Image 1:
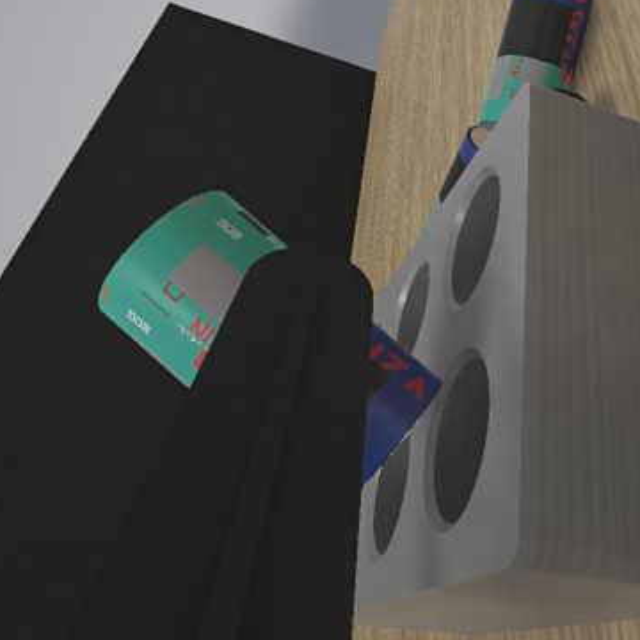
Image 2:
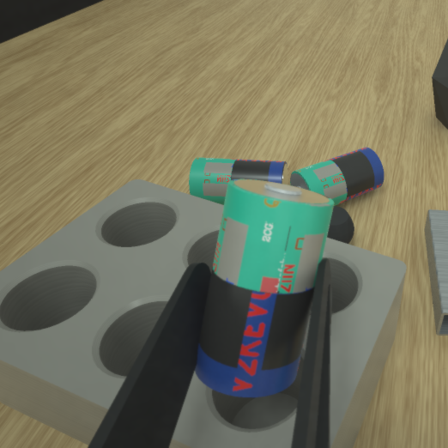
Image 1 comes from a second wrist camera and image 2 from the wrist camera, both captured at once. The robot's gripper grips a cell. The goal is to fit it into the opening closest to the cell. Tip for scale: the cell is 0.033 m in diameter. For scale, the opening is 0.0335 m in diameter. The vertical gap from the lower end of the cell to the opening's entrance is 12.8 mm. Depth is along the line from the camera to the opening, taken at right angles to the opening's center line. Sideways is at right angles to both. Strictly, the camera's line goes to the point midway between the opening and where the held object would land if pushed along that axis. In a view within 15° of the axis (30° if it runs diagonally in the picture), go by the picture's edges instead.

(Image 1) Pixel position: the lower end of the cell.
x=390, y=447
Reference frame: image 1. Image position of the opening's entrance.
x=453, y=435
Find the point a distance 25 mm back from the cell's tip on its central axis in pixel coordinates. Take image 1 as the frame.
x=297, y=365
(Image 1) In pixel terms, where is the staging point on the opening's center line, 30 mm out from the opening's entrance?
x=311, y=410
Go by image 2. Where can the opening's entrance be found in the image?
x=260, y=378
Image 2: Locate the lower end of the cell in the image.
x=247, y=368
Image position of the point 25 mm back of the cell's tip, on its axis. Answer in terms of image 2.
x=261, y=297
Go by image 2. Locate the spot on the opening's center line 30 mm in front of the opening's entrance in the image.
x=252, y=328
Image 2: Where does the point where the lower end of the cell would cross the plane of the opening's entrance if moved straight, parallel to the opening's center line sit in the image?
x=251, y=387
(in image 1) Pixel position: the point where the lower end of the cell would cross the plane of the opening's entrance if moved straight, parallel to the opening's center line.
x=450, y=457
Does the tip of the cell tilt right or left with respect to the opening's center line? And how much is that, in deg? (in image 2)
left, 19°
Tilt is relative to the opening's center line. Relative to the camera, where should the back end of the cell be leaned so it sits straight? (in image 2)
Toward the camera
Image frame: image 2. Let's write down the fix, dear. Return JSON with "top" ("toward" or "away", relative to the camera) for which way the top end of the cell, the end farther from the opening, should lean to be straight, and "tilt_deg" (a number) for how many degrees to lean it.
{"top": "toward", "tilt_deg": 25}
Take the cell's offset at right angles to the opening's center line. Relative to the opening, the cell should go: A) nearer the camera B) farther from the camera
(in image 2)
B
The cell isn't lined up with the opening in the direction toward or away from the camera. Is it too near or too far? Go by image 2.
Too near
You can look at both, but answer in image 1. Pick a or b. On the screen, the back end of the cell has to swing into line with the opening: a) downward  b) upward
a
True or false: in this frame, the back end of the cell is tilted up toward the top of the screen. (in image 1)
True
